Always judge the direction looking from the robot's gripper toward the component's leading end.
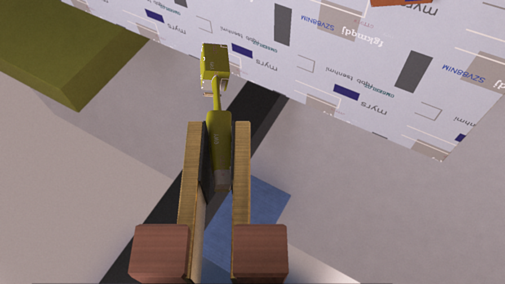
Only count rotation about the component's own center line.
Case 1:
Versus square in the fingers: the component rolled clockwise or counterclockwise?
clockwise

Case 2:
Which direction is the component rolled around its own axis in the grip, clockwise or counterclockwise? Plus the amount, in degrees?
clockwise, 13 degrees
